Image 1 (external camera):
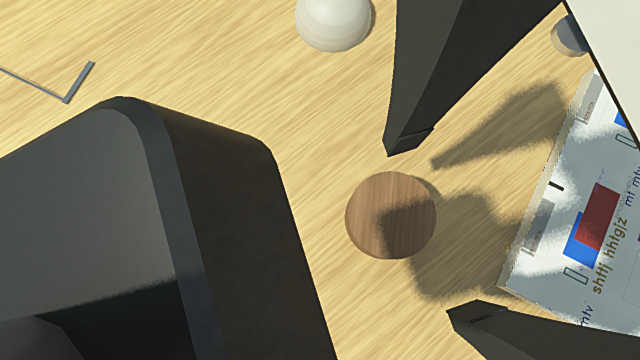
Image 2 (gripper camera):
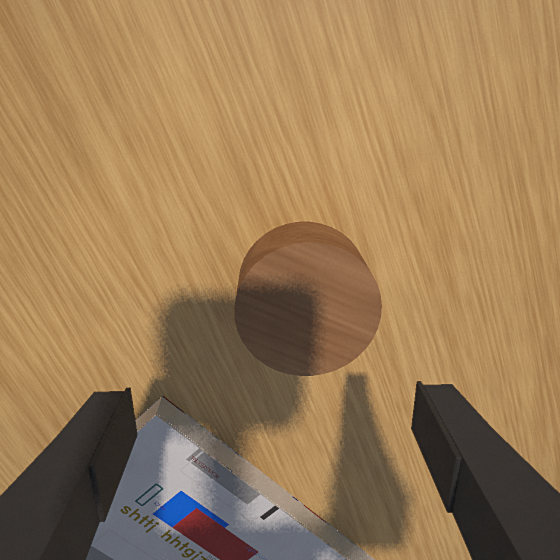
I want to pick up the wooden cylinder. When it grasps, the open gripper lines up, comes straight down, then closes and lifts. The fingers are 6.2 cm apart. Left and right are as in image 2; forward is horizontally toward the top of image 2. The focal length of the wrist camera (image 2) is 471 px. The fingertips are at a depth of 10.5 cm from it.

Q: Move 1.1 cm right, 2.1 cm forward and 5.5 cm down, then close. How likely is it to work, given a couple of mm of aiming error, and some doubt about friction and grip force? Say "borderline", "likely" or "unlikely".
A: borderline

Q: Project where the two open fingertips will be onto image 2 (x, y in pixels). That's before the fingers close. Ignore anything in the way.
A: (206, 246) and (403, 243)

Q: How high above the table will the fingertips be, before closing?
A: 1.0 cm

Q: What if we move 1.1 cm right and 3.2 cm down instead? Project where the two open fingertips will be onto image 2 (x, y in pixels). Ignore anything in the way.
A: (203, 340) and (420, 336)

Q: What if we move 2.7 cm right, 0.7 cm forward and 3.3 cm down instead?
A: (257, 317) and (475, 313)
